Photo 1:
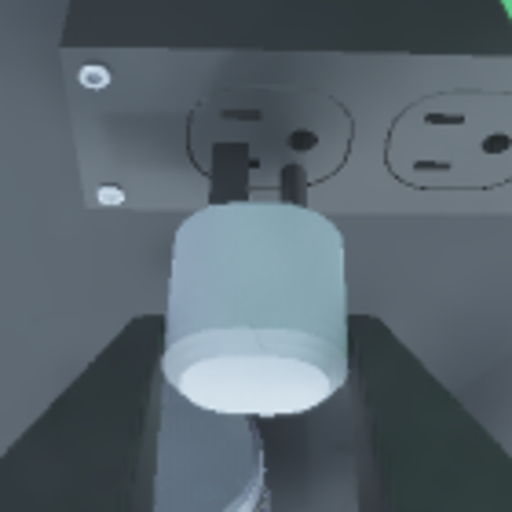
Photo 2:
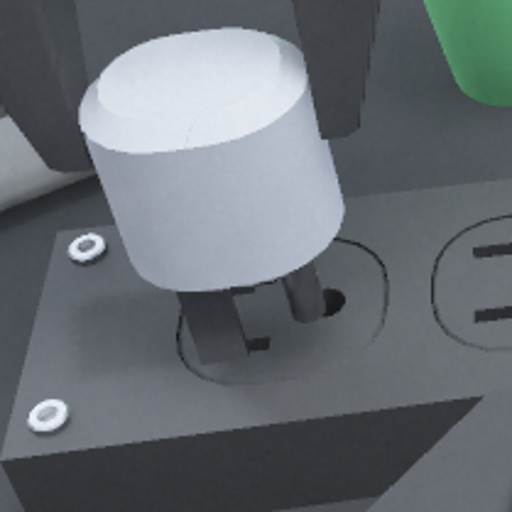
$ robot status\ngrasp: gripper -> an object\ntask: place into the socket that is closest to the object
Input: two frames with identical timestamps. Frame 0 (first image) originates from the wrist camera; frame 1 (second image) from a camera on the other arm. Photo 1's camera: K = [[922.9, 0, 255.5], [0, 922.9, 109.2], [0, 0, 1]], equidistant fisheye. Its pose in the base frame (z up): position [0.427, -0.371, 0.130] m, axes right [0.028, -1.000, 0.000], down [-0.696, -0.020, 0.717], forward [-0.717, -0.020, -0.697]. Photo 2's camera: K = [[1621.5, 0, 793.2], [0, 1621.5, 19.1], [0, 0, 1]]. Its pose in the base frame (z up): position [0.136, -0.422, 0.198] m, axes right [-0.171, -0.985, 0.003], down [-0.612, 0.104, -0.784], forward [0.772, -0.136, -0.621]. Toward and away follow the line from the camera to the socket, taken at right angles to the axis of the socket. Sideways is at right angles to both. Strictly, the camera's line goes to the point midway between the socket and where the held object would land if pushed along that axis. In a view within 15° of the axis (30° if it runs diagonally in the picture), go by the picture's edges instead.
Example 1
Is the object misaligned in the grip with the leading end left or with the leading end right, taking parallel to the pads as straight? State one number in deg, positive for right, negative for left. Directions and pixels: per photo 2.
+1.3
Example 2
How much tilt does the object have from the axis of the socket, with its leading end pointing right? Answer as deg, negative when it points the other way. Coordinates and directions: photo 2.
+0.6
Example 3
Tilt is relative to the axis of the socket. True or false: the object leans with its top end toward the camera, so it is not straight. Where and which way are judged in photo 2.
False
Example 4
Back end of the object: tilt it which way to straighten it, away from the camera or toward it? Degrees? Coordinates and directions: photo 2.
Toward the camera, 2.9°
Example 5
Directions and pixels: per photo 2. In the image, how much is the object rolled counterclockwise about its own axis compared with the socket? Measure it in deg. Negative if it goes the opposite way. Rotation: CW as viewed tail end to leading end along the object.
+1.6
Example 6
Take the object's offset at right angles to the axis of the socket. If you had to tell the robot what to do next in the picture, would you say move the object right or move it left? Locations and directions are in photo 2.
I'd say move it right.
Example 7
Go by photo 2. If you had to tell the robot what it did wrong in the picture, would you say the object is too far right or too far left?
I'd say it's too far left.
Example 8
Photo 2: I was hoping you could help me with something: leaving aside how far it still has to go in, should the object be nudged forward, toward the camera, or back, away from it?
back
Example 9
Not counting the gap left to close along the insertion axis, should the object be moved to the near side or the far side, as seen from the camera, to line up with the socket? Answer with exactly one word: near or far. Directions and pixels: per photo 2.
far
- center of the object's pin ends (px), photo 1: [260, 169]
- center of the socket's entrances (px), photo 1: [269, 140]
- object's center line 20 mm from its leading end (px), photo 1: [258, 258]
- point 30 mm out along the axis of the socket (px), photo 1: [271, 281]
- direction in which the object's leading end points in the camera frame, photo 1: [0.02, -0.68, 0.73]
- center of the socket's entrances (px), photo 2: [284, 308]
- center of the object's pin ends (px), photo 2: [267, 319]
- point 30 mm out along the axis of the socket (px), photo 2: [241, 156]
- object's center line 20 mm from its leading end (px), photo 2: [234, 215]
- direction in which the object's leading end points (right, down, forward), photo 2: [0.03, 0.81, 0.59]
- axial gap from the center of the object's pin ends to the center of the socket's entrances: 3.0 mm
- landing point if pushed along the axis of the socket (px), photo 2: [271, 333]
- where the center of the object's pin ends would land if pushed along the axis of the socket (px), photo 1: [260, 157]
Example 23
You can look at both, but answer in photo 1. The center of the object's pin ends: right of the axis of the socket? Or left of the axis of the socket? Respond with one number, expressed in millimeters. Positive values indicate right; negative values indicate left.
-1.6
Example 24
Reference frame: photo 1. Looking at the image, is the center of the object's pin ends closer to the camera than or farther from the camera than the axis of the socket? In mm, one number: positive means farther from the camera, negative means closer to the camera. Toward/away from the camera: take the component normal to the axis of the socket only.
+4.6
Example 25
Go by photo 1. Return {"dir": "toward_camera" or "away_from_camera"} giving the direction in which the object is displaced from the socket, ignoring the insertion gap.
{"dir": "away_from_camera"}
